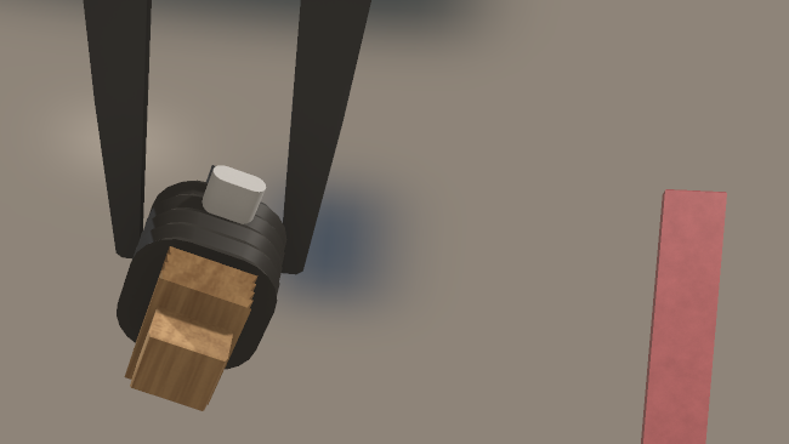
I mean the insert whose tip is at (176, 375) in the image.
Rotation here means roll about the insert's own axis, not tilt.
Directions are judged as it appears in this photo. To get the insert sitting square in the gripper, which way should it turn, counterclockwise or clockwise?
Counterclockwise
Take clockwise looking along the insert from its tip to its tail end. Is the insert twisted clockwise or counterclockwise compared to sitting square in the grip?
Clockwise
